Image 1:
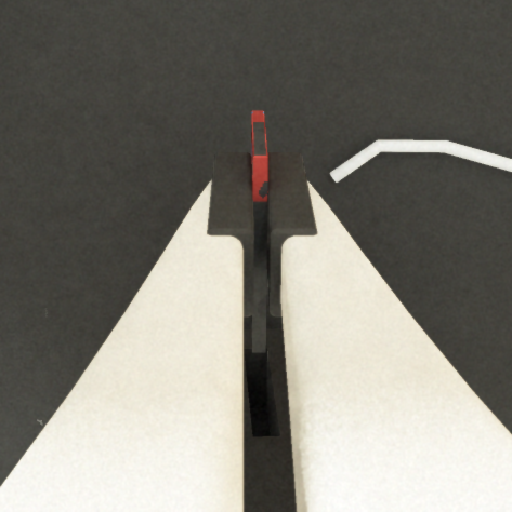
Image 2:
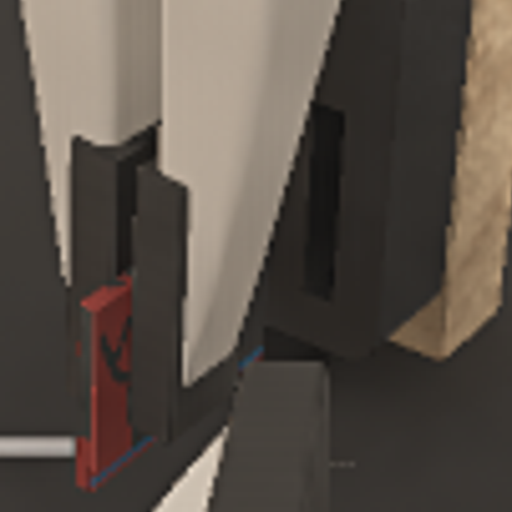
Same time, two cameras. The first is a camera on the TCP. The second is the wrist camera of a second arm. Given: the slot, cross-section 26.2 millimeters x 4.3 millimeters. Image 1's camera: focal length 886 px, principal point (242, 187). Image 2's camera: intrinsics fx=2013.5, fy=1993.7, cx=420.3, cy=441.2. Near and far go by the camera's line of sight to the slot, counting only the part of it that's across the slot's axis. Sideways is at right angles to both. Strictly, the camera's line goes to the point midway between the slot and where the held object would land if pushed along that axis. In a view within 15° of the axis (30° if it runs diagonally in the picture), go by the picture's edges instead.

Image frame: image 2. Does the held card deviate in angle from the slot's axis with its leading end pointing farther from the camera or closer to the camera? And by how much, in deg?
0.0 degrees

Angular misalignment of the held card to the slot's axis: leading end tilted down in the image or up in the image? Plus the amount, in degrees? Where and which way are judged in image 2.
0.0 degrees

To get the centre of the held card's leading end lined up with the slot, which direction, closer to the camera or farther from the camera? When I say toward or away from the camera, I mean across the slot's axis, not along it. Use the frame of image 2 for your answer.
closer

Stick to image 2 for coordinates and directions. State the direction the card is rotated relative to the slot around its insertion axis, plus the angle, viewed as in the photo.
clockwise, 3.0°

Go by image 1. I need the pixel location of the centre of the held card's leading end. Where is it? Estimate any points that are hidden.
(257, 315)

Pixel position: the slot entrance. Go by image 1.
(260, 389)

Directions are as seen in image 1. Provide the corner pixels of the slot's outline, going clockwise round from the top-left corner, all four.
(243, 349), (267, 348), (280, 436), (252, 436)

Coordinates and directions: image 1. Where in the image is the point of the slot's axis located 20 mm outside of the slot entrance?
(261, 282)

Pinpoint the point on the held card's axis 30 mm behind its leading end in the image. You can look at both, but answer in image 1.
(258, 143)

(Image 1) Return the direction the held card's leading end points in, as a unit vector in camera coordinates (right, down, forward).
[0.00, 0.94, 0.35]

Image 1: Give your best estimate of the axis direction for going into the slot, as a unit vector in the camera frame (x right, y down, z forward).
[0.00, 0.94, 0.35]

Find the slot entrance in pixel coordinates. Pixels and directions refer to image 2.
(323, 205)

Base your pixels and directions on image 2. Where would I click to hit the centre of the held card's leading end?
(263, 268)

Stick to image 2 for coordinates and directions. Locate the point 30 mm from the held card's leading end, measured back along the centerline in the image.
(97, 392)

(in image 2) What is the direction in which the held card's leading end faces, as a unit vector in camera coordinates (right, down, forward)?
[0.51, -0.49, 0.70]

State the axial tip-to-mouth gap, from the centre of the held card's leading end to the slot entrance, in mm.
12.7 mm

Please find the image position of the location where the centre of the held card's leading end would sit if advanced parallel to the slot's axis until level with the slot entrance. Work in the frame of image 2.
(324, 222)

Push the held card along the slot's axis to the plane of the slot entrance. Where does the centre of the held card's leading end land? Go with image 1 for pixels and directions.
(257, 381)
